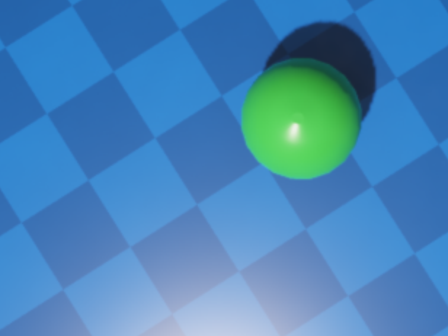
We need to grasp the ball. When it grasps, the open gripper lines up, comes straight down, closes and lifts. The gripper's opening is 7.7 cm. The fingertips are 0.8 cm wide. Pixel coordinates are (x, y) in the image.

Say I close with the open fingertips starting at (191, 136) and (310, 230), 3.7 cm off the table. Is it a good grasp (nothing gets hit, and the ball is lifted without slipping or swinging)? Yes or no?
No
